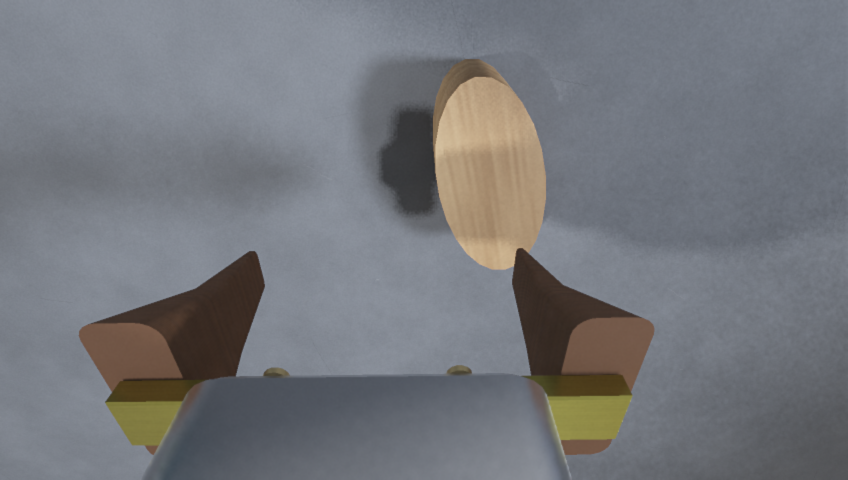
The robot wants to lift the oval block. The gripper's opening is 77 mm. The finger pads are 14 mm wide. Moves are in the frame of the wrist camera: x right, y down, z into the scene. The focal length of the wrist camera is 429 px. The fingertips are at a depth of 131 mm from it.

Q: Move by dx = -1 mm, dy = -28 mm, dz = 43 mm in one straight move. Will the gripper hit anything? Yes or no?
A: Yes

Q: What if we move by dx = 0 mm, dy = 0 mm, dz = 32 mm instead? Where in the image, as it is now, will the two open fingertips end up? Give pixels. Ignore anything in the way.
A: (293, 262) and (496, 260)

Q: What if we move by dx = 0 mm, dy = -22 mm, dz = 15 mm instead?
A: (277, 200) and (504, 198)

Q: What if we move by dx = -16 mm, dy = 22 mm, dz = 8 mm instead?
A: (220, 334) and (459, 331)

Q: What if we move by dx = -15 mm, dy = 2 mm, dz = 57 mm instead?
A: (276, 263) and (452, 262)

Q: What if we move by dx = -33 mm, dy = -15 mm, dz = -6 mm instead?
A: (140, 219) and (405, 216)

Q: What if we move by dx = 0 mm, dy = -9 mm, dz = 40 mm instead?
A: (299, 238) and (492, 237)

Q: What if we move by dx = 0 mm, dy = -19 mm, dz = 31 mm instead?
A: (292, 211) and (496, 209)
